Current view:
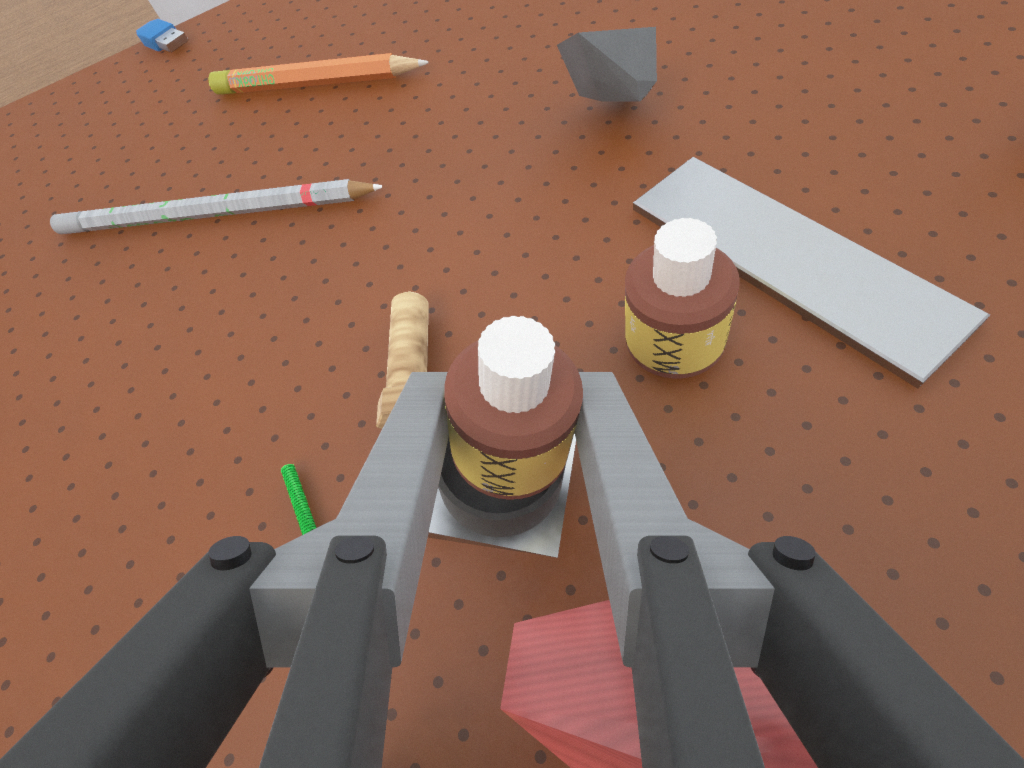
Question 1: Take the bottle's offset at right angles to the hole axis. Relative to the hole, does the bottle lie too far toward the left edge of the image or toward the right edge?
It lies too far toward the right edge.
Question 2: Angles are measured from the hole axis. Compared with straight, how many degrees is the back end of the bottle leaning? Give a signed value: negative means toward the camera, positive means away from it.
+3°
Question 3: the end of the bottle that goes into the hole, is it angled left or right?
left
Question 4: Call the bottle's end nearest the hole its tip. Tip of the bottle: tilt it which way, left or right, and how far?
2° to the right
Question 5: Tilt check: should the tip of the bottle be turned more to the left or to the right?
right
